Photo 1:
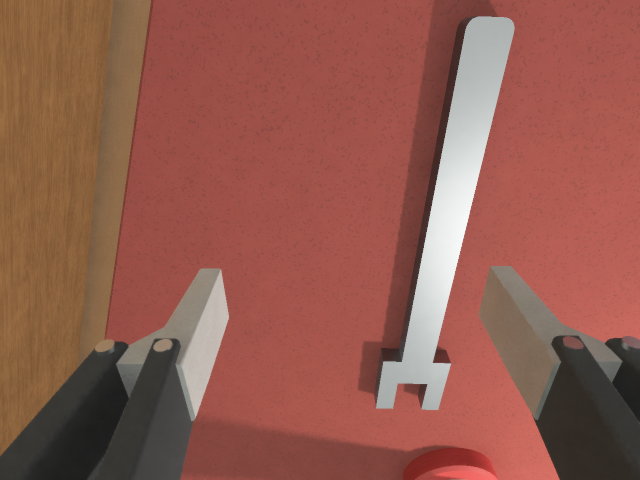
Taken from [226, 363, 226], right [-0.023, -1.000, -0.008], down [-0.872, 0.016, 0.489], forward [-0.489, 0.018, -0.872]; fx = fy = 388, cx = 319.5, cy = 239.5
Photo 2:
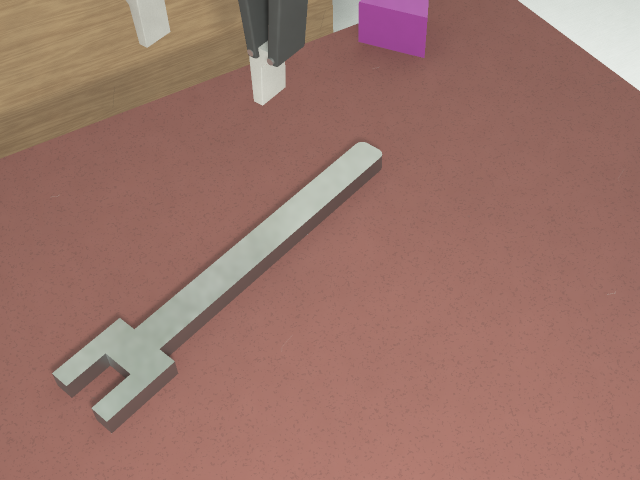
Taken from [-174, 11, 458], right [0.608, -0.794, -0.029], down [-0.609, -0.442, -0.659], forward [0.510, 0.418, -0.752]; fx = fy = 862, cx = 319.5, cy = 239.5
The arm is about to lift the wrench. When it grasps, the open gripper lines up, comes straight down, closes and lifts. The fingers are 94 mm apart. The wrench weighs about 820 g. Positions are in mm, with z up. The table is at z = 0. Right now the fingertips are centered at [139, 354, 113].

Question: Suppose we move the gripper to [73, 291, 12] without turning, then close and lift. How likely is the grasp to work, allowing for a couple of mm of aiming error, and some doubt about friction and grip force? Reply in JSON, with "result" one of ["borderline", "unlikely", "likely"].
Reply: {"result": "borderline"}

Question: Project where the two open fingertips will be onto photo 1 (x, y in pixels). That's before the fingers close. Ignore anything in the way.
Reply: [364, 280] and [505, 279]
